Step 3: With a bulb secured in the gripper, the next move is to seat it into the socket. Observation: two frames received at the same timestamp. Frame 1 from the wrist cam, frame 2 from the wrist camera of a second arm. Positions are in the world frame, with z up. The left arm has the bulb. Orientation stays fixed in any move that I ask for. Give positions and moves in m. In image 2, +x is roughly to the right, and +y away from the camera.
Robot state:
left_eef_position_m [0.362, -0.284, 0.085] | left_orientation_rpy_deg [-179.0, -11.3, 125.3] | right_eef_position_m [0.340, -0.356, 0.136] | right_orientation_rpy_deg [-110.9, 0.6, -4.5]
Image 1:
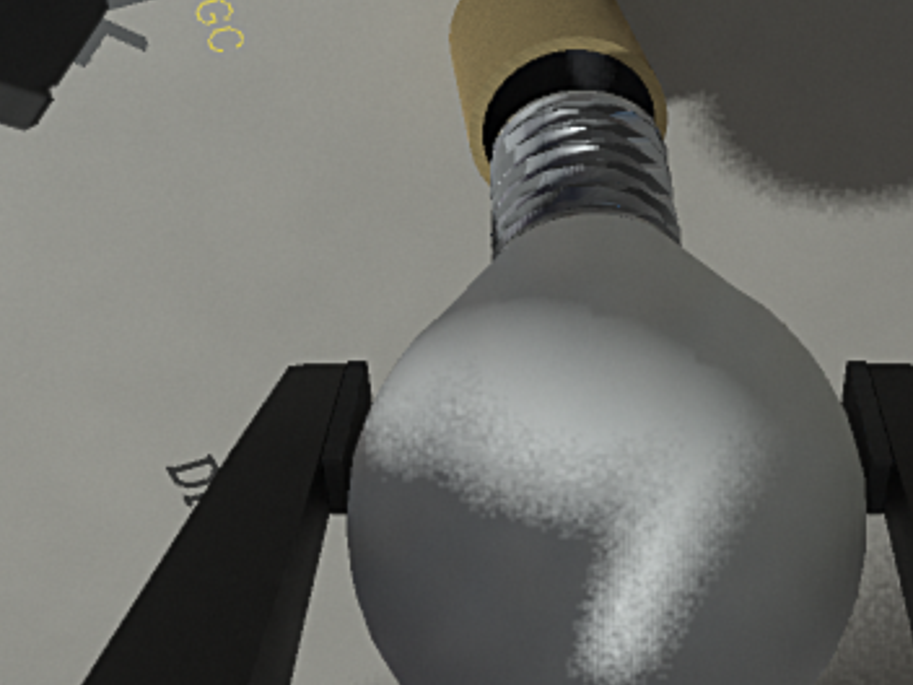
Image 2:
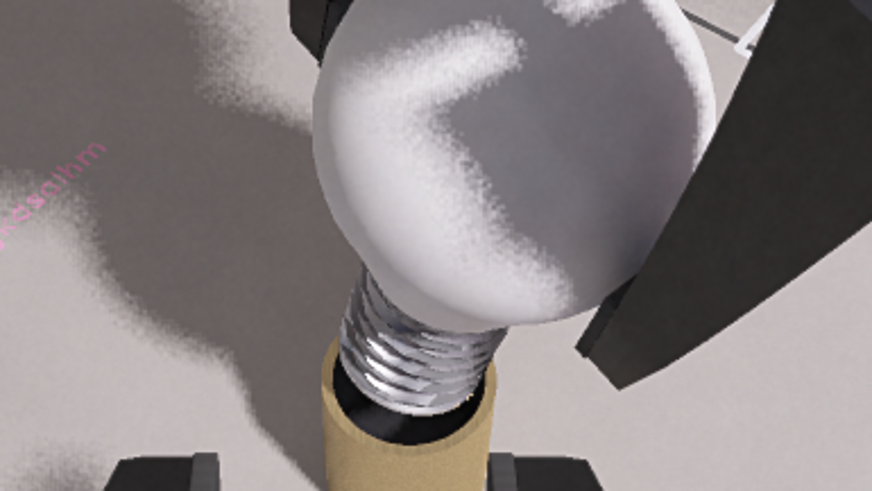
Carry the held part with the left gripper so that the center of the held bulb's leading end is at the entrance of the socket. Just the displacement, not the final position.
[0.000, 0.000, -0.008]
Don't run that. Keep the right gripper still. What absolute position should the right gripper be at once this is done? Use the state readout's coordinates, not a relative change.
[0.340, -0.356, 0.136]
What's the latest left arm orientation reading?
[-179.0, -11.3, 125.3]
